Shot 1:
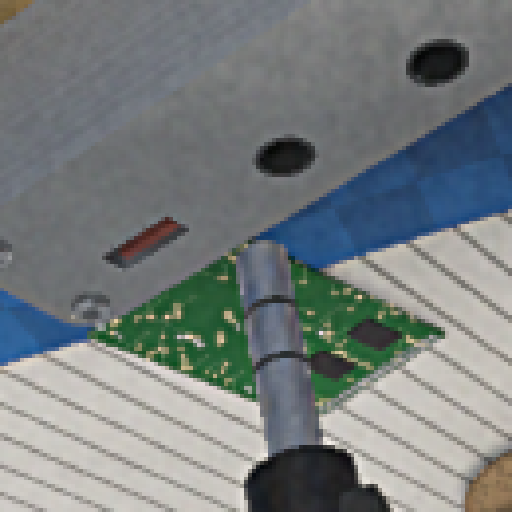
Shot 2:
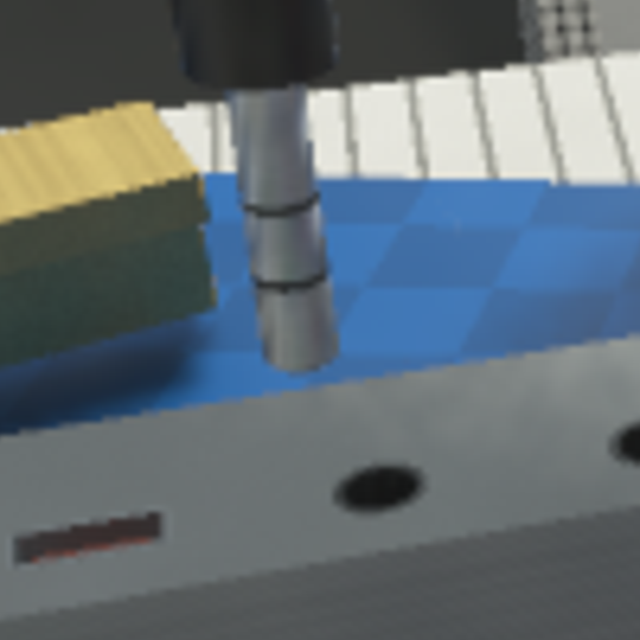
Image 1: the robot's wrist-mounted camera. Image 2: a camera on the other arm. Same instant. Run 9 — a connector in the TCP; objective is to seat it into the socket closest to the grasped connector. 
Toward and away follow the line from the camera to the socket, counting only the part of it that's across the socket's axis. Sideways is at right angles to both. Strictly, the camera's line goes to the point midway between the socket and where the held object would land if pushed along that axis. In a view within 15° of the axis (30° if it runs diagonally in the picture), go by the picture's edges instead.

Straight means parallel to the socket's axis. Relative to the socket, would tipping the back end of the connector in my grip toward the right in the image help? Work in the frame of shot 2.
No

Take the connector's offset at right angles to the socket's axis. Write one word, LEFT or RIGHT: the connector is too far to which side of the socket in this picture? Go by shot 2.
LEFT

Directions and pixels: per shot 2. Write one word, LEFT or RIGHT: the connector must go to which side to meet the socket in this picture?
RIGHT

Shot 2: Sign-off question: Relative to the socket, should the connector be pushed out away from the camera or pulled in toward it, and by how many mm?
In toward the camera, 2.2 mm

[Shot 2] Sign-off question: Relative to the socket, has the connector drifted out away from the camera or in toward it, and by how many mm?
Out away from the camera, 2.2 mm
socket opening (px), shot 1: (285, 157)
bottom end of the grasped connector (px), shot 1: (260, 252)
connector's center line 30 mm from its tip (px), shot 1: (300, 476)
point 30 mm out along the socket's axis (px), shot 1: (314, 357)
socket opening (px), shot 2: (380, 488)
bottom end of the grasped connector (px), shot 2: (302, 360)
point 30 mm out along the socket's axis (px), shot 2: (325, 205)
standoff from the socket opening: 13.7 mm
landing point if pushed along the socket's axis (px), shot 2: (328, 485)
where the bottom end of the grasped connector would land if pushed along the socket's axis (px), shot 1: (250, 166)

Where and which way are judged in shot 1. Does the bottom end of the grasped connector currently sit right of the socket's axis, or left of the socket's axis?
left

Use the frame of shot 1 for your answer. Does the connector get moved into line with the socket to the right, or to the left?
right

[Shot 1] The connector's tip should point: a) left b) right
b
